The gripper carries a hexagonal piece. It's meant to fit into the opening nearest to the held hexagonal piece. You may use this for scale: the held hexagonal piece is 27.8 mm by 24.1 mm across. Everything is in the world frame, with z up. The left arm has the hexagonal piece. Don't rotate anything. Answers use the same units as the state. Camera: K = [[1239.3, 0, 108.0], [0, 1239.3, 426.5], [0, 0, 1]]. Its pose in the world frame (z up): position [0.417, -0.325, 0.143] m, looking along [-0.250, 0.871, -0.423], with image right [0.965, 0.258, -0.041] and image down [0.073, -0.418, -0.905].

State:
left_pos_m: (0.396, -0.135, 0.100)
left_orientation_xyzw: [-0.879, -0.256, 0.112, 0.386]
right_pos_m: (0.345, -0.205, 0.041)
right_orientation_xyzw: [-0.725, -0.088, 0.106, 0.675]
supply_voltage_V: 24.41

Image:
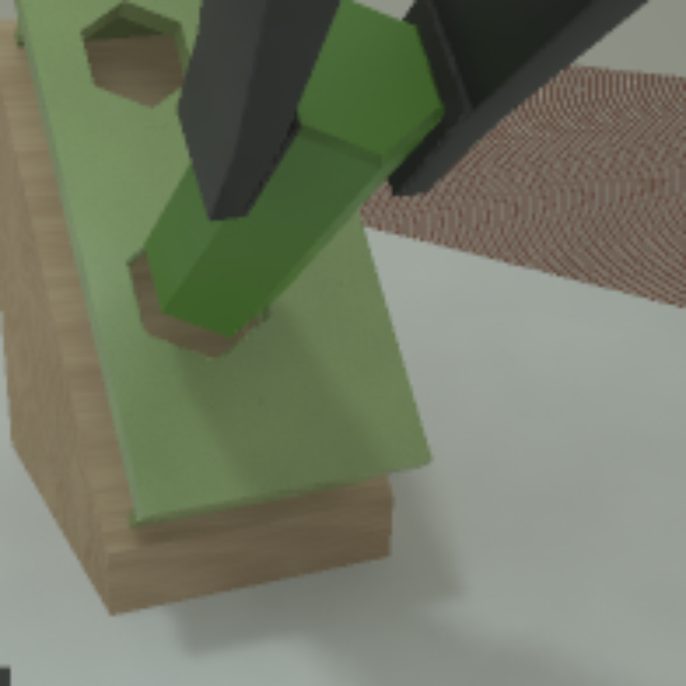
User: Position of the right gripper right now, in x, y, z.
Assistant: (0.345, -0.205, 0.041)
